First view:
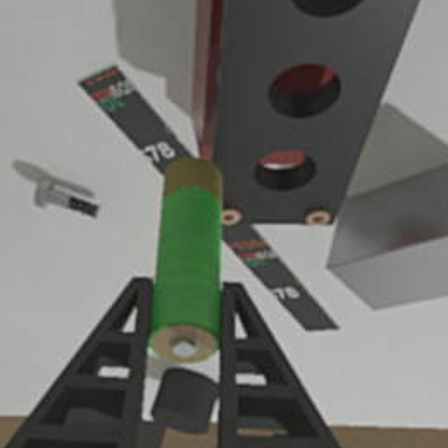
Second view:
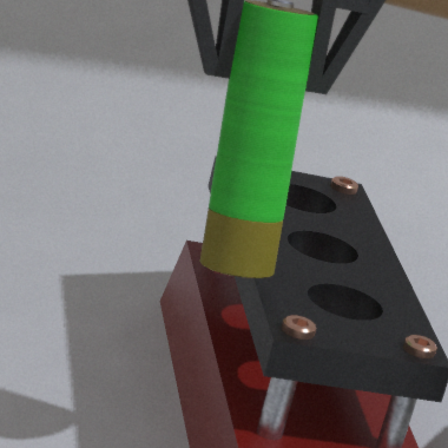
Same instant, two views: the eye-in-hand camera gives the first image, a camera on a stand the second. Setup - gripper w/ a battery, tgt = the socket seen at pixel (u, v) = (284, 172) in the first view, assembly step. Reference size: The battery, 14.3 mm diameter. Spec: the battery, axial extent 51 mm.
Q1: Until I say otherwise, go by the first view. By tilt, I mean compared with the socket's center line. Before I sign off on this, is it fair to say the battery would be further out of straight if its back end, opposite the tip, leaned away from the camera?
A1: No
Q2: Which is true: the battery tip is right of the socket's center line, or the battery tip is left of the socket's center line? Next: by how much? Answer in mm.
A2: left, 22.5 mm
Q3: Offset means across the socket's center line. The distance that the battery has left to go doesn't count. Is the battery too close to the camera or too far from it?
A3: Too close
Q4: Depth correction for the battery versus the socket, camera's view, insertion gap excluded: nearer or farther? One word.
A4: farther
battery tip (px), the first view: (192, 179)
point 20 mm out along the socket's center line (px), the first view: (289, 240)
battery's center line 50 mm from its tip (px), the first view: (184, 345)
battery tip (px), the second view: (236, 269)
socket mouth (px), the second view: (345, 301)
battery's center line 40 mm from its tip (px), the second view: (270, 61)
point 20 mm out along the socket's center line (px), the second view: (372, 209)
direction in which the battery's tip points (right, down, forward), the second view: [-0.19, 0.95, 0.26]
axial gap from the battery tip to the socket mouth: 2.9 mm
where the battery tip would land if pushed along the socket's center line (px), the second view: (233, 282)
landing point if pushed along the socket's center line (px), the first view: (192, 169)
